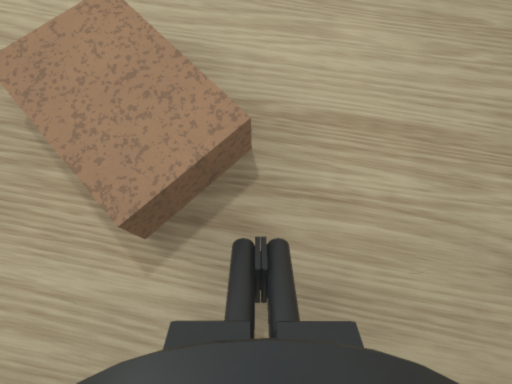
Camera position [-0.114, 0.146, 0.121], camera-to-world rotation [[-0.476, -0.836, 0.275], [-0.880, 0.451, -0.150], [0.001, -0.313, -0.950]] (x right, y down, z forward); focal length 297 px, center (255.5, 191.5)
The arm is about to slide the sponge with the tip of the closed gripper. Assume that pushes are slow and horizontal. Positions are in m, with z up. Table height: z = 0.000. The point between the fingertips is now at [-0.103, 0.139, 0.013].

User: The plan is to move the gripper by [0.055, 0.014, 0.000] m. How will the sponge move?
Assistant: It slides along with almost no turn.
